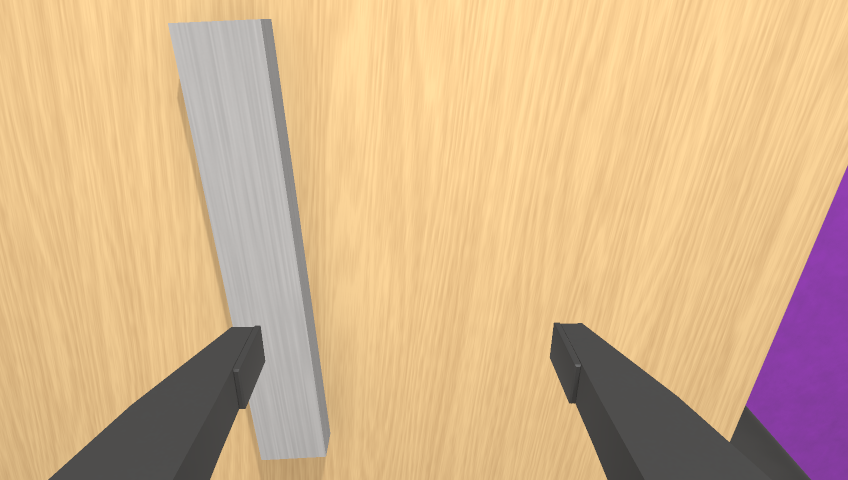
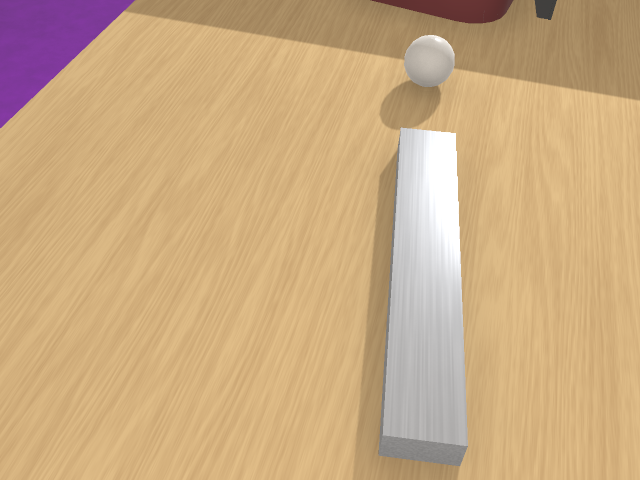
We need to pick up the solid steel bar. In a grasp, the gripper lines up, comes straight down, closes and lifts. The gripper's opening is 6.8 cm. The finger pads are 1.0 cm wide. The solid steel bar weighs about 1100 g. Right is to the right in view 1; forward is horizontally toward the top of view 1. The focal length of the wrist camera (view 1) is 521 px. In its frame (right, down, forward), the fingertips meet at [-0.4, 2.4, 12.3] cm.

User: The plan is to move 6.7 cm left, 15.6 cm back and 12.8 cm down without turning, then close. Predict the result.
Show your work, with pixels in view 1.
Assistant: Open fingertips: [234, 447] and [353, 445]
Their height above the table: 0.9 cm
Way in: clear.
The fingers overlap it by 0.9 cm from their tips.
Width at the pads: 3.6 cm
Once gripped, the pads press on it head-on.
Weight: about 1100 g
Center of mass: [265, 270], 11.2 cm horizontally from the middle of where it's gripped
That's more twist than the pads can resist.
Answer: It swings in the fingers, since they grip too far from its center of mass.
